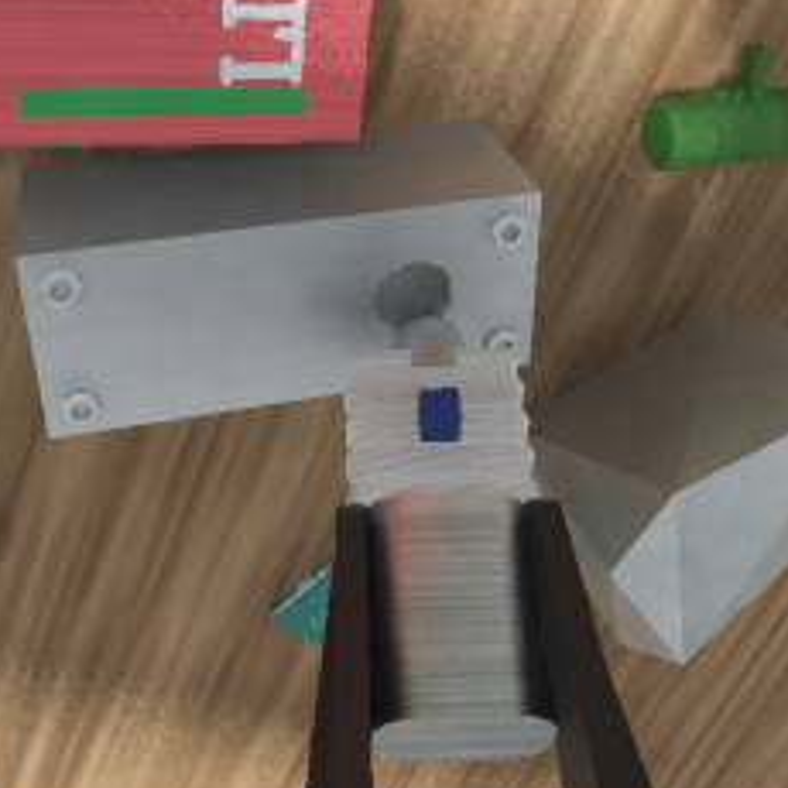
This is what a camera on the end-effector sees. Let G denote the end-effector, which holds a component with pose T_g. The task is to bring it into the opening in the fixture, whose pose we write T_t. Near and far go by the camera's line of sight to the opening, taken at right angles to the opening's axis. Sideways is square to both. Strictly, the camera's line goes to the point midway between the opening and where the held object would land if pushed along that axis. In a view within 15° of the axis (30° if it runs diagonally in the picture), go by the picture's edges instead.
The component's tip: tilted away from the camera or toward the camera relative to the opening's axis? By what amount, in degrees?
toward, 12°

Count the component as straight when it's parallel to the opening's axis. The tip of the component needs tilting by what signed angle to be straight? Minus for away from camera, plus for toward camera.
-12°

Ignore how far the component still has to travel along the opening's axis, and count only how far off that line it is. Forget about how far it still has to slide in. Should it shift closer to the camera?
Yes

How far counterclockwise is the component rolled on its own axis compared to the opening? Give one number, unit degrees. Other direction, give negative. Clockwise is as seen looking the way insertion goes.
2

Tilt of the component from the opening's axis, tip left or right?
right

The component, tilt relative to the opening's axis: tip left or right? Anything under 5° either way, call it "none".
right

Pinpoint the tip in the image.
[428, 339]

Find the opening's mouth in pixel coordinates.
[413, 299]

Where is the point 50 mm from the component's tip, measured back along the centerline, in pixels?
[456, 655]

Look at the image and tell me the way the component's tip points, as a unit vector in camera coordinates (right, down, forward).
[-0.02, -0.72, 0.69]

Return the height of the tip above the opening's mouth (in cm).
0.5 cm

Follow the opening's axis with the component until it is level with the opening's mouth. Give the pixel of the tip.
[420, 322]
